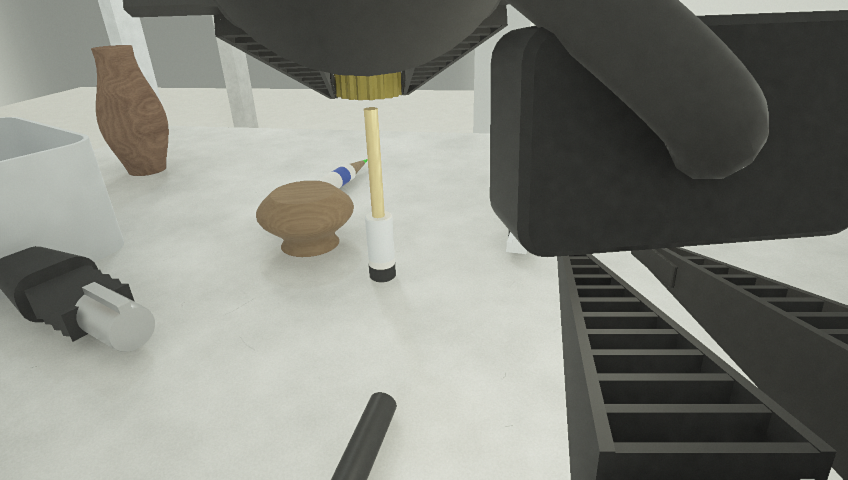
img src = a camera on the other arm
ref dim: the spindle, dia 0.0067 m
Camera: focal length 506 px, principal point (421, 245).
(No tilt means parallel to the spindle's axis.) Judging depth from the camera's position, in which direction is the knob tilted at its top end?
Away from the camera's position
